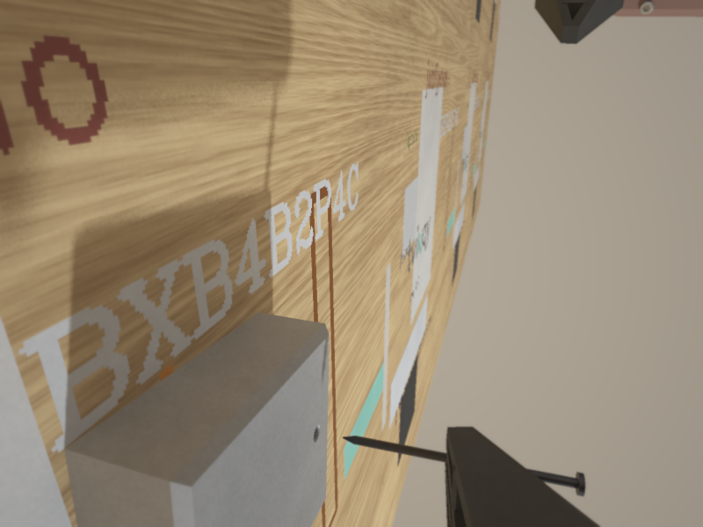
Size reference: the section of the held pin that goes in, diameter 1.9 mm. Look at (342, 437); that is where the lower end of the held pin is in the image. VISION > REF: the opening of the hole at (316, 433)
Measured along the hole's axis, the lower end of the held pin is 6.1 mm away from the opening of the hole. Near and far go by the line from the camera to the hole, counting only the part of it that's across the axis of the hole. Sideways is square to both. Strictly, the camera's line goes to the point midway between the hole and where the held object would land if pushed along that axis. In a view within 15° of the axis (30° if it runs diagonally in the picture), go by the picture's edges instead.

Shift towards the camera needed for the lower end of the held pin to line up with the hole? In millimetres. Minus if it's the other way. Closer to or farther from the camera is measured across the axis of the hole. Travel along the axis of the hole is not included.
-0.4
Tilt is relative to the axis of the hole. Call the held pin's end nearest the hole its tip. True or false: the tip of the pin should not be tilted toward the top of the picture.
False
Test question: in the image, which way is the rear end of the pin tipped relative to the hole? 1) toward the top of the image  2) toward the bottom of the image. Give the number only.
1
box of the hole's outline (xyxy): [313, 425, 319, 441]
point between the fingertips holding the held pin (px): (458, 448)
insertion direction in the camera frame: [-0.95, -0.12, 0.29]
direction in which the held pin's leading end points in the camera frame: [-0.95, -0.08, 0.29]
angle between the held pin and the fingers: 72.8°
